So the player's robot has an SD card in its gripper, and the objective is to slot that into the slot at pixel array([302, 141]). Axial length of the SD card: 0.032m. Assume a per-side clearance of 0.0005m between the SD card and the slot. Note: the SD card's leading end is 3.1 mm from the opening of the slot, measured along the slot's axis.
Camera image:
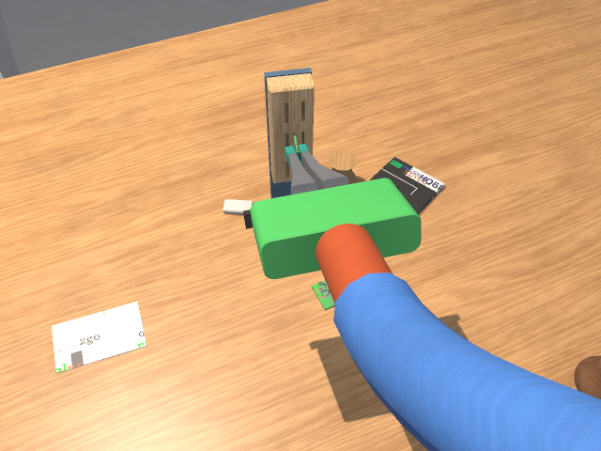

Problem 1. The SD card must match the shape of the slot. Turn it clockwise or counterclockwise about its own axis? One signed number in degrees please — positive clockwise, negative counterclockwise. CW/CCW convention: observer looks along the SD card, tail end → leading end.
1.7
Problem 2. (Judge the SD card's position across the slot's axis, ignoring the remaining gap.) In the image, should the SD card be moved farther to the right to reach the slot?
Yes
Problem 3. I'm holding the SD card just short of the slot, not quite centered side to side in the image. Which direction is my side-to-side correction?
Rightward.
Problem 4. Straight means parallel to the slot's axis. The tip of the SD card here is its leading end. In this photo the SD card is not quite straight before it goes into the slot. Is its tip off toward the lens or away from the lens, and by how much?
Away from the lens, 6.8°
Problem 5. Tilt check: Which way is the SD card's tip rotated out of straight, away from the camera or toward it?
The tip is rotated 6.8° away from the camera.
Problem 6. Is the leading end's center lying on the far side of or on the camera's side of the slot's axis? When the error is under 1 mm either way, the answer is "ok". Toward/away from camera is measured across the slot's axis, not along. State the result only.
Camera's side
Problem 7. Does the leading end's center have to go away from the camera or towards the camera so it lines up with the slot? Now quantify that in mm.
Away, 3.9 mm
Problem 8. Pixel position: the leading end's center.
x=294, y=142
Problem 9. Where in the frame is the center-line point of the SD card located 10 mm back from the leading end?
x=295, y=148
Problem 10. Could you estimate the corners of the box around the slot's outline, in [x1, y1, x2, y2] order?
[301, 131, 304, 150]
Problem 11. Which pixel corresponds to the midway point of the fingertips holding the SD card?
x=295, y=151
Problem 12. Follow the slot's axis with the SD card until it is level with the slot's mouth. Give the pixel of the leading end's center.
x=294, y=140
